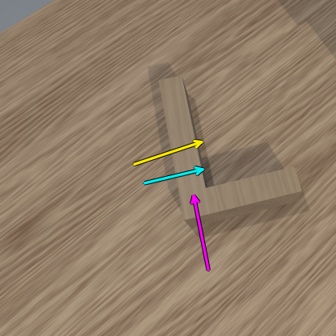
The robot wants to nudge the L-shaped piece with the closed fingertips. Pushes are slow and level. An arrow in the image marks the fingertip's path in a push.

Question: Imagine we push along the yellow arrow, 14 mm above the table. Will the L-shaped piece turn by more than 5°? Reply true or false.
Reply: true
